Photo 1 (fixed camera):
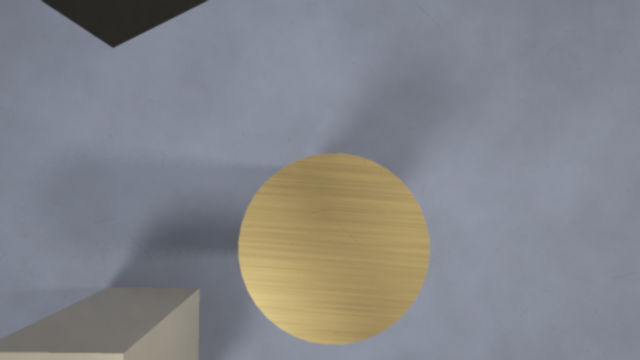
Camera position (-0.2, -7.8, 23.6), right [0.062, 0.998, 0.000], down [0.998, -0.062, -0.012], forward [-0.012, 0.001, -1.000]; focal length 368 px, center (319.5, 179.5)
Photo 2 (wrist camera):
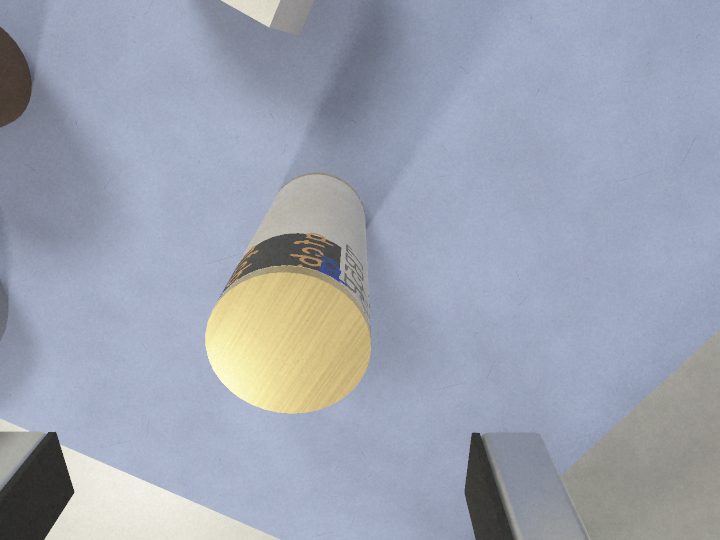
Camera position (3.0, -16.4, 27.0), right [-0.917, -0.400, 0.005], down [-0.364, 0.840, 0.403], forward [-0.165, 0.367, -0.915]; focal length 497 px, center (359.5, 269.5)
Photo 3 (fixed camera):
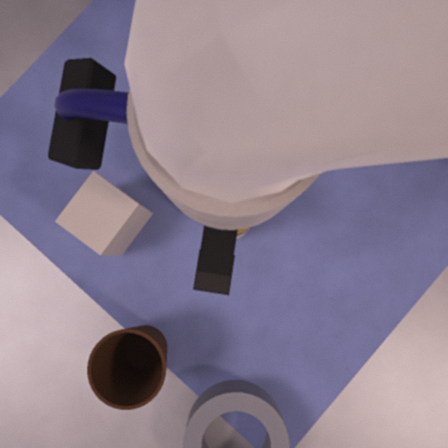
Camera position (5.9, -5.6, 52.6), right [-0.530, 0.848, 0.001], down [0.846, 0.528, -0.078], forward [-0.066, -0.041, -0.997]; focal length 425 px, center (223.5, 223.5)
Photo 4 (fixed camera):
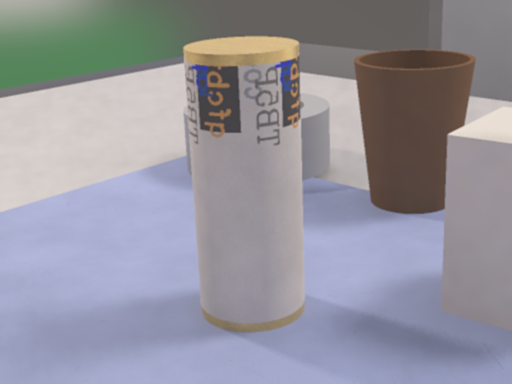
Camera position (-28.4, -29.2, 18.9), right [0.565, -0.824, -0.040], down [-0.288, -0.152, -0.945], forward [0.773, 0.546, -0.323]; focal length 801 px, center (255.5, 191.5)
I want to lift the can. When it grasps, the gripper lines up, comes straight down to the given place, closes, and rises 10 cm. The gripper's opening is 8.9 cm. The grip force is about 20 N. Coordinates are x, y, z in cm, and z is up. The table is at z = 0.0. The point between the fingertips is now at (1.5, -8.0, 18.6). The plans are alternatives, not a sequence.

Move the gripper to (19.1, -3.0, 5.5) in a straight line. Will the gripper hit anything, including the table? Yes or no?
Yes

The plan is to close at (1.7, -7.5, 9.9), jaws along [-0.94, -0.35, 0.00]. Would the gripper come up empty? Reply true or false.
false

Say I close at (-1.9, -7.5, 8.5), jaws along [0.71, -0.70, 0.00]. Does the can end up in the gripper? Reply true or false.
false

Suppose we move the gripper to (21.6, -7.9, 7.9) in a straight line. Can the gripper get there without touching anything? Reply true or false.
false

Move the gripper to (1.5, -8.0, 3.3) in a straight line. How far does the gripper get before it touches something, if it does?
About 14.3 cm

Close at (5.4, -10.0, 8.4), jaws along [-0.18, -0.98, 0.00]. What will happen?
The fingers miss it, and close on air.

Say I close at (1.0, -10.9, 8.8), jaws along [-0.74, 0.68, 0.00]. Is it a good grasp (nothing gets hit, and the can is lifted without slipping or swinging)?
No.

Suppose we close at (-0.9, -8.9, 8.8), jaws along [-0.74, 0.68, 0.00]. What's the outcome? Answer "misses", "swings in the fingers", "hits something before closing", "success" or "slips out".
slips out

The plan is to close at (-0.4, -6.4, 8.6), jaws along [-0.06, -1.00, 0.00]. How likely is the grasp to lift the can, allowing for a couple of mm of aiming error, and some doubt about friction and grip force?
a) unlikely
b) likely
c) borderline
c

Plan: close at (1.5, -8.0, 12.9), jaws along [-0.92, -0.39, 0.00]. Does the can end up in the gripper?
Yes

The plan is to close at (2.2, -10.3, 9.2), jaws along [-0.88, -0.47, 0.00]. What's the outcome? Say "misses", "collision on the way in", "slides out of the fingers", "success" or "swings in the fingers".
slides out of the fingers

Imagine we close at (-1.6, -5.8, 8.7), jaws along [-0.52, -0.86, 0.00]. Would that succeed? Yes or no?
No
